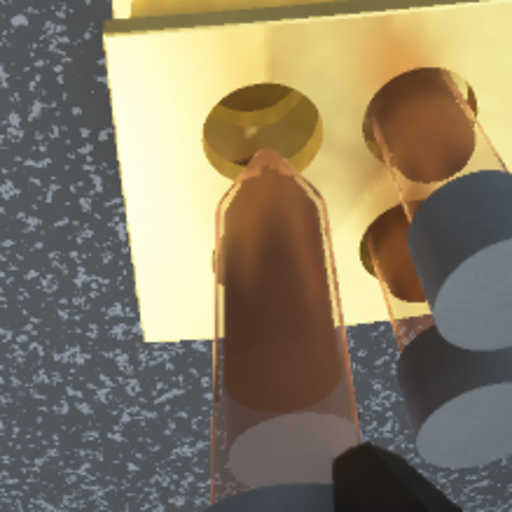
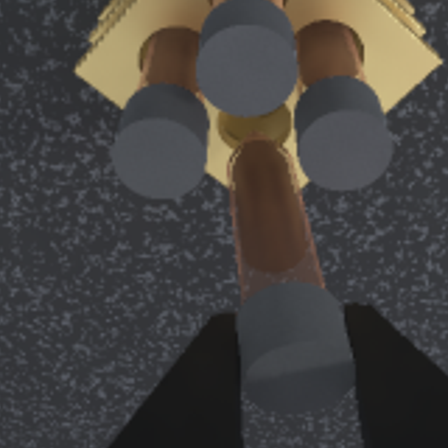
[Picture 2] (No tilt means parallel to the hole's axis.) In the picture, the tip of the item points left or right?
left
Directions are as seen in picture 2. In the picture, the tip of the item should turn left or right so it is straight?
right
